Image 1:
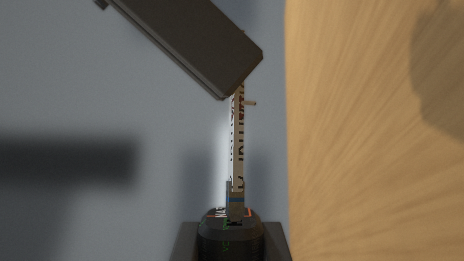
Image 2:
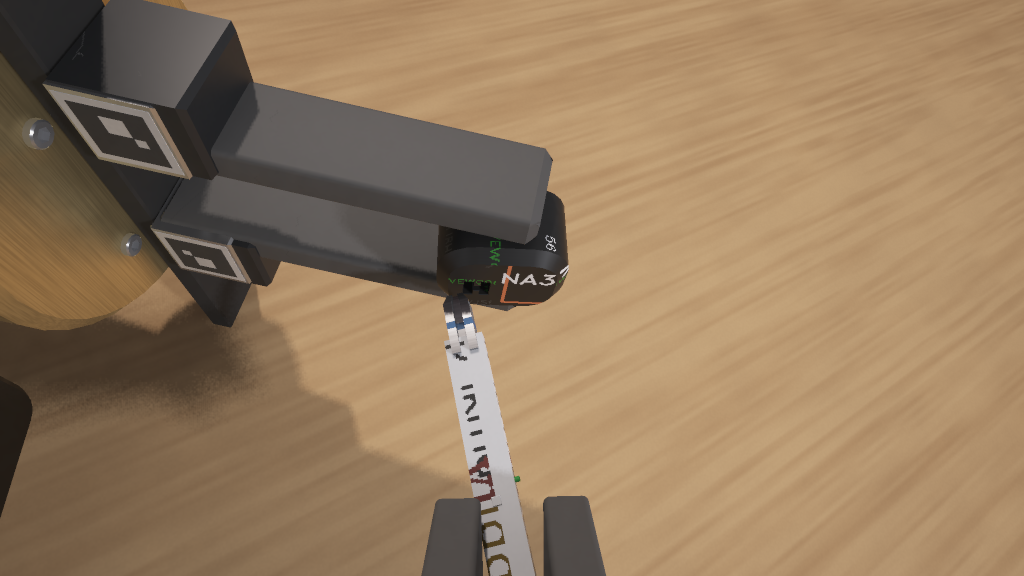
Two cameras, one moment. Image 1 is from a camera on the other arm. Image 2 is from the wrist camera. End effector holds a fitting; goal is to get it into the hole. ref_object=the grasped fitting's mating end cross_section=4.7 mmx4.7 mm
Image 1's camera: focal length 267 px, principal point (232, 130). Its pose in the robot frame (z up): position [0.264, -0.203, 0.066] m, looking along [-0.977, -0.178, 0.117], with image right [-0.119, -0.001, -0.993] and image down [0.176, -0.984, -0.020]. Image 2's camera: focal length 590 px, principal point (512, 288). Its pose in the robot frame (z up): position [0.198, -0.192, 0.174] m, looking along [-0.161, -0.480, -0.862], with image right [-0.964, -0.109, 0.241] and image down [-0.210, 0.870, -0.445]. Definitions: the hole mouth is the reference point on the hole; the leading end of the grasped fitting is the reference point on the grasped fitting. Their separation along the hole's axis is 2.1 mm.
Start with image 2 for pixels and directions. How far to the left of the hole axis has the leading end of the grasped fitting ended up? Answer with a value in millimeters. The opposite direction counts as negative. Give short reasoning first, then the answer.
Tip at (455, 297), hole at (476, 288)
Gap along the axis ≈ 2.1 mm
Pushed straight in, it lands at (455, 287)
Its miss has a component of 20.4 px to the left
Scale that way ≈ 5.25 px/mm
Offset = 20.4 / 5.25 = 3.9 mm
=> 3.9
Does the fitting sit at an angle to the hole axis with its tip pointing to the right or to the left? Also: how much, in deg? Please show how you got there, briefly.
Tip at (455, 297)
30 mm back along its center line: (488, 455)
If it were straight, that would be at (451, 459)
The difference has a component of 37.1 px to the right
At about 6.01 px/mm, that's 37.1 / 6.01 = 6.2 mm
Its back end leans asin(6.2 / 30) = 12° that way, so its tip points to the left
=> 12 degrees left
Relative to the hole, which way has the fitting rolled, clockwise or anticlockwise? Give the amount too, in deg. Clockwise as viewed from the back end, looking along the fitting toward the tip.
13 degrees anticlockwise
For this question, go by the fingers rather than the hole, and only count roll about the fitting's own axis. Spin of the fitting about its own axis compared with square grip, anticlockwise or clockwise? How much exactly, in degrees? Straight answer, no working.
6 degrees anticlockwise
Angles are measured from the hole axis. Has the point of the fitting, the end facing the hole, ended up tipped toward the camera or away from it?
Toward the camera
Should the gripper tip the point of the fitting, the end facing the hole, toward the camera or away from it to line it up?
Away from it
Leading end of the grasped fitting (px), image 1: (234, 220)
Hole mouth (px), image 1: (234, 222)
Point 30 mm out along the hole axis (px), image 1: (234, 126)
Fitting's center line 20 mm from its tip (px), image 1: (235, 153)
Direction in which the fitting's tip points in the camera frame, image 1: [-0.02, 0.99, -0.16]
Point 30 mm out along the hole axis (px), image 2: (474, 446)
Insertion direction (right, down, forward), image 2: [-0.02, -0.88, 0.47]
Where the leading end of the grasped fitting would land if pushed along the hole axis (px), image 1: (234, 227)
